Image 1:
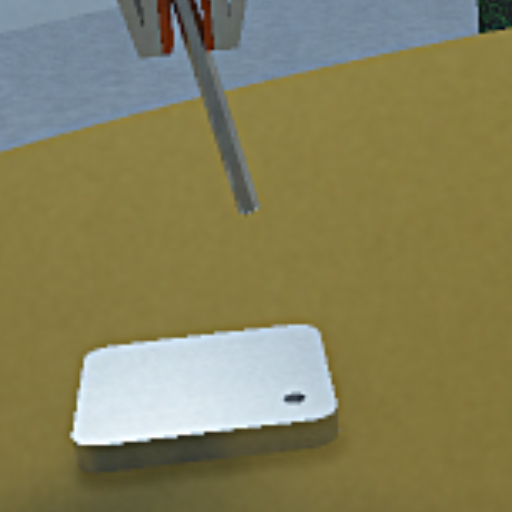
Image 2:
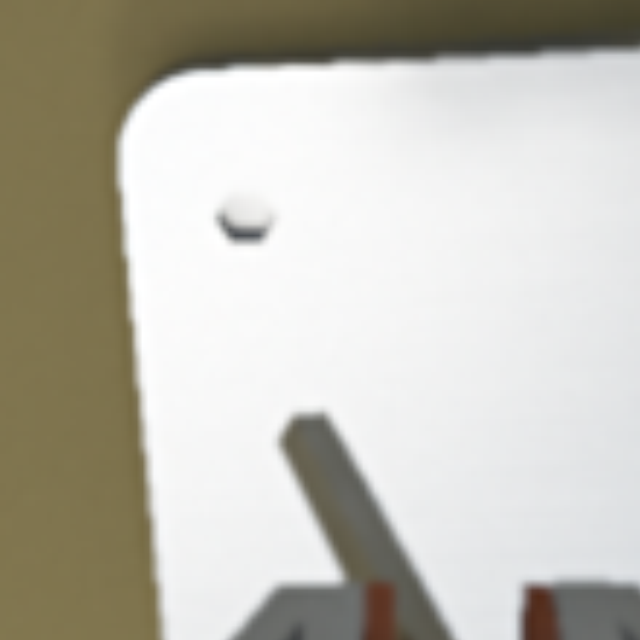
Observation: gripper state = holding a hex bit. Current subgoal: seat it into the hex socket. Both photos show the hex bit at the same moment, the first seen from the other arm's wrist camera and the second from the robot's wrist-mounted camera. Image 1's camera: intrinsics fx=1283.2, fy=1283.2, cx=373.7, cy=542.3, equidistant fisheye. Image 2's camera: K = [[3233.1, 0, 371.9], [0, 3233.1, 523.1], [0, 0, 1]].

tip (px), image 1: x=249, y=211
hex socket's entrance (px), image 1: x=294, y=398
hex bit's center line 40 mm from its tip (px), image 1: x=191, y=26
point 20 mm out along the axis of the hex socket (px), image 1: x=286, y=312
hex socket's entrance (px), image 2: x=245, y=218
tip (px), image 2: x=308, y=437
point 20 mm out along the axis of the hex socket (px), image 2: x=235, y=301
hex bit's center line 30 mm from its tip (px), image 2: x=406, y=624
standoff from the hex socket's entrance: 42.4 mm
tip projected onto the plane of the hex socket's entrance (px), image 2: x=318, y=240
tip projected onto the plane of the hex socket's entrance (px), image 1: x=268, y=397
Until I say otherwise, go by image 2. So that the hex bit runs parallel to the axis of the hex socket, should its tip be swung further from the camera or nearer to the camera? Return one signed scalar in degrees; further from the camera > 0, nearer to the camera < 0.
-1.3
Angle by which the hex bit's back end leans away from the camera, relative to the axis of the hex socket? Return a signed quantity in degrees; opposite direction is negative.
-1.3
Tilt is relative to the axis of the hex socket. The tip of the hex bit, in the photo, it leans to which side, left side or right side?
left
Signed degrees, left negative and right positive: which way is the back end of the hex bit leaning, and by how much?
+11.3°
